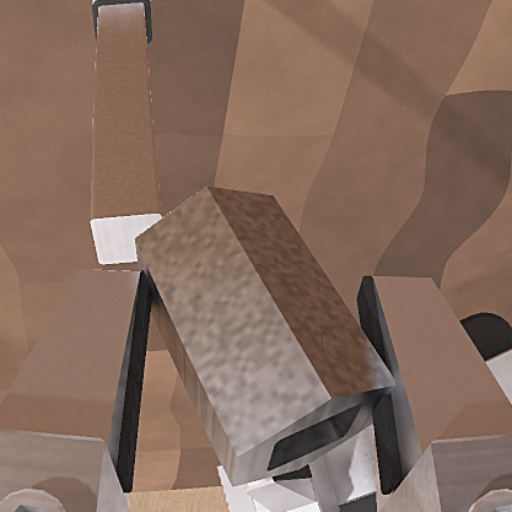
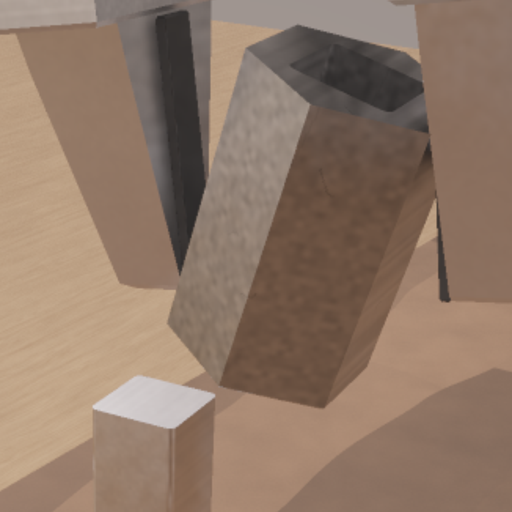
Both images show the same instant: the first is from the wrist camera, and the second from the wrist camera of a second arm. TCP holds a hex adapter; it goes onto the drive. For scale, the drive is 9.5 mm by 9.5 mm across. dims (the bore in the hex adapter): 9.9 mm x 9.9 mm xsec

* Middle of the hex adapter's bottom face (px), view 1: [204, 241]
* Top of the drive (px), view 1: [129, 240]
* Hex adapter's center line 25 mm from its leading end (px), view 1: [298, 412]
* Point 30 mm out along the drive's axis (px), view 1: [142, 446]
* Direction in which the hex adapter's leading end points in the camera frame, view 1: [-0.41, -0.68, 0.61]
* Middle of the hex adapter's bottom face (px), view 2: [266, 348]
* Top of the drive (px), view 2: [154, 401]
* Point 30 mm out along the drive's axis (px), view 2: [158, 97]
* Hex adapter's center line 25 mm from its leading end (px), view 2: [348, 112]
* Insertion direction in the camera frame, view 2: [-0.02, 0.87, 0.49]
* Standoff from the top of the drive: 6 mm
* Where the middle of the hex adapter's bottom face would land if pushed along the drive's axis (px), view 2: [263, 403]
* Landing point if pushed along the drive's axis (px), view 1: [199, 207]
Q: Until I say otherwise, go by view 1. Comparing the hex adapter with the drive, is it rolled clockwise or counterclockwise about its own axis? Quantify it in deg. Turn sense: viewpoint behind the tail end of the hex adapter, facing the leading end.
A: 0°
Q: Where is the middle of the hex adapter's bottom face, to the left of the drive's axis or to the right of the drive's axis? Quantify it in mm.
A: Right, 10 mm
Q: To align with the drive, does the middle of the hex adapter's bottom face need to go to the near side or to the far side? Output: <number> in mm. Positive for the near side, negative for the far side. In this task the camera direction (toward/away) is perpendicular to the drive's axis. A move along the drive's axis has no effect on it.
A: -5
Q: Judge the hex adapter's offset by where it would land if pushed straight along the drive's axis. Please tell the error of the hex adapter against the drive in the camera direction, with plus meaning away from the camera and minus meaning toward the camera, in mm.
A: -5 mm
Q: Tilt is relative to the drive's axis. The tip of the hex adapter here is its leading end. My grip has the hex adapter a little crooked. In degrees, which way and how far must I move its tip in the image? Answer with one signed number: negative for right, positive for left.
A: -16°
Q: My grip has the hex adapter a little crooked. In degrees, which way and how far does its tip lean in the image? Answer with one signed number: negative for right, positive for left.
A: 16°
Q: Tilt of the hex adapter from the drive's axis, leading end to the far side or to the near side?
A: Near side
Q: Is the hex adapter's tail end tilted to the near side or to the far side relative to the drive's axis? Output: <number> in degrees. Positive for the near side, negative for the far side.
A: -3
